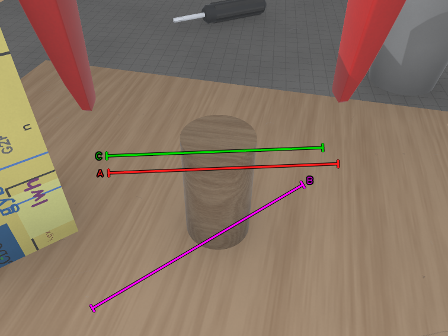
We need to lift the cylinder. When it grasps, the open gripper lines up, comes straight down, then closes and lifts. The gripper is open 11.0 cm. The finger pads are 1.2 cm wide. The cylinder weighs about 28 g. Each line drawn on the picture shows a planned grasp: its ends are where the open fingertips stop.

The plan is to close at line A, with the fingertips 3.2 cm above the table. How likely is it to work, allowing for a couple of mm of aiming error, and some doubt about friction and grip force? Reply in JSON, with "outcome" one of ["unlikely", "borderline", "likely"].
{"outcome": "likely"}
